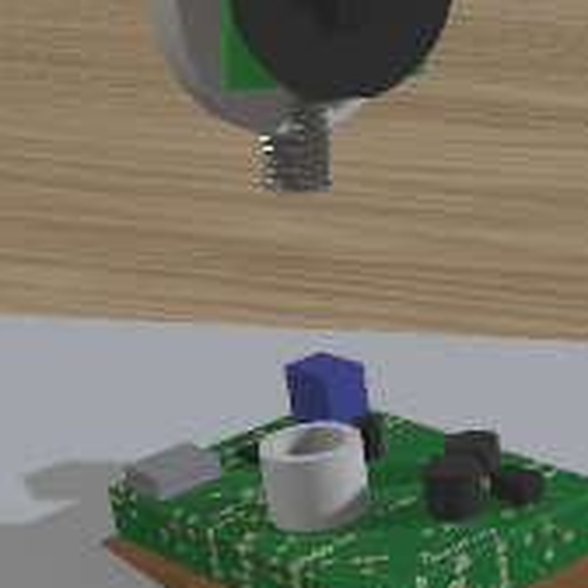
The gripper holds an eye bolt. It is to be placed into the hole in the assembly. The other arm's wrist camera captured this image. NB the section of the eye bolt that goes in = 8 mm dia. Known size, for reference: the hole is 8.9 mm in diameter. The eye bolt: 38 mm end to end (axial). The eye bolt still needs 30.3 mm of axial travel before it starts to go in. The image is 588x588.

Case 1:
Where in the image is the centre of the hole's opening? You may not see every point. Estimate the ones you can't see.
[309, 441]
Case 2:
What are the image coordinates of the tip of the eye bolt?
[297, 186]
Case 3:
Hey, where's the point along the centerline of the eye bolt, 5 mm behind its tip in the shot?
[295, 142]
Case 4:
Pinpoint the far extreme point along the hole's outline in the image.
[307, 428]
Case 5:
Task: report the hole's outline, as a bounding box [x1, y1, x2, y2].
[272, 427, 346, 455]
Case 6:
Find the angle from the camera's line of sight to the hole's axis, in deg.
69 deg
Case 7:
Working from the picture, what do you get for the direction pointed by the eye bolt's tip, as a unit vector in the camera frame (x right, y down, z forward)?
[-0.01, 0.89, 0.45]
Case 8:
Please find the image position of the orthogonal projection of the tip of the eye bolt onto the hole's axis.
[270, 192]
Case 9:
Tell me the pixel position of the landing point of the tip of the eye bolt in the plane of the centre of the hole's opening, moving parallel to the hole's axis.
[334, 434]
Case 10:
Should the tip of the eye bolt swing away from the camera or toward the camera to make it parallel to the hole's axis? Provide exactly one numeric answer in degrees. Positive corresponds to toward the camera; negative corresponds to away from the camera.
1
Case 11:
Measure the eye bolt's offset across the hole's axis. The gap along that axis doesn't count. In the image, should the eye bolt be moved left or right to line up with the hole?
Left
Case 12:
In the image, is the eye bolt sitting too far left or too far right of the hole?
Right
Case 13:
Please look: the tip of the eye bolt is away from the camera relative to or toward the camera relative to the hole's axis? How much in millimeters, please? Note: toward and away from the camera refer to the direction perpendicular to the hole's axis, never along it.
away, 1.1 mm
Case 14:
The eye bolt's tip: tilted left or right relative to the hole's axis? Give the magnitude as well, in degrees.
left, 6 deg
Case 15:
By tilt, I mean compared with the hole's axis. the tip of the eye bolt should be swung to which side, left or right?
right
